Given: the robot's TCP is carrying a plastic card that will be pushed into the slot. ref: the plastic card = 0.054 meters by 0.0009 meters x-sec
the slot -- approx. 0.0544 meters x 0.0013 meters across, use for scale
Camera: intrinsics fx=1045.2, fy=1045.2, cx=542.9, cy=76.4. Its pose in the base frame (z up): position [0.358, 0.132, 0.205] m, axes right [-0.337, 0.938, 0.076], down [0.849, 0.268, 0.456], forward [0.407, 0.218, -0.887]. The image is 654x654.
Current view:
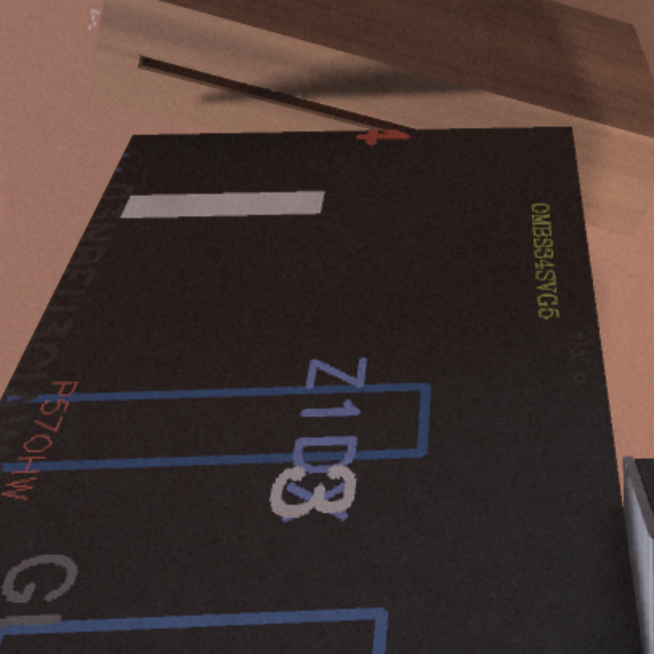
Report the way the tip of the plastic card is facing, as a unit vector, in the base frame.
[-0.08, 0.00, -1.00]

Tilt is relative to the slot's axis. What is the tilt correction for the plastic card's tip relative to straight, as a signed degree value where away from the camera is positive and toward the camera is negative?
+4°

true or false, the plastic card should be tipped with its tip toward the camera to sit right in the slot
false

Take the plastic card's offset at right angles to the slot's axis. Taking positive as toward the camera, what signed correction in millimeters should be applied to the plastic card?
-1.9 mm

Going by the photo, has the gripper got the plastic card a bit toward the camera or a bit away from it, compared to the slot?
A bit toward the camera, 1.9 mm.

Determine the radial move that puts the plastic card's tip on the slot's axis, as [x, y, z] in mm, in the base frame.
[1.9, -0.1, 0.0]

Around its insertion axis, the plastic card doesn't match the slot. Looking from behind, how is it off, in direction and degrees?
Counter-clockwise by 19°

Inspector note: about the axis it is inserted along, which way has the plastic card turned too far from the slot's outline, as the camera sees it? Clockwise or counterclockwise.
counterclockwise
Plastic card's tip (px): [355, 132]
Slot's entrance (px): [354, 118]
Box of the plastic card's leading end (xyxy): [144, 125, 561, 139]
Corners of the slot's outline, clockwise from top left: [151, 59], [544, 164], [541, 172], [149, 68]
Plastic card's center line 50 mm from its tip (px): [293, 472]

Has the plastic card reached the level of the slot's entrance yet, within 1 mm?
No
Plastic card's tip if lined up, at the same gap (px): [350, 144]
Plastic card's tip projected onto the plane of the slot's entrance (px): [359, 106]
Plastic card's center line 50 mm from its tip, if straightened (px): [303, 440]
